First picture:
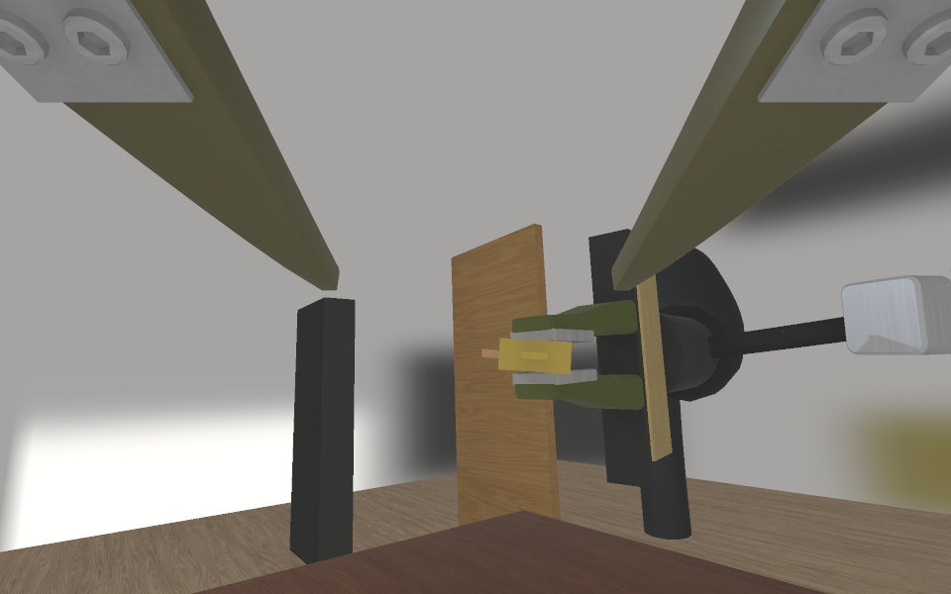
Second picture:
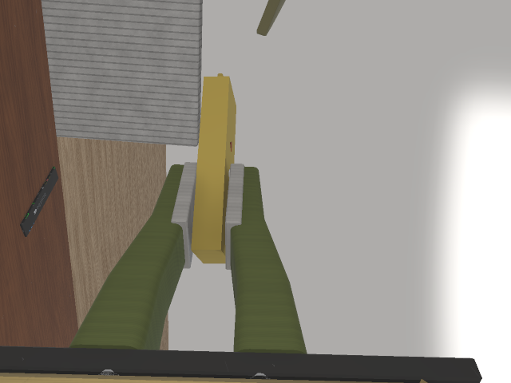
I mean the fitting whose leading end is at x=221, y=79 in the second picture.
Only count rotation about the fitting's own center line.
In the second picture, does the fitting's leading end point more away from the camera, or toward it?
Away
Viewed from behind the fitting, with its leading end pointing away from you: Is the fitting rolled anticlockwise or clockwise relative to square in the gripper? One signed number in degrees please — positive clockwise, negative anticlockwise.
-6
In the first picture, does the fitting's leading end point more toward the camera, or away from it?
Toward
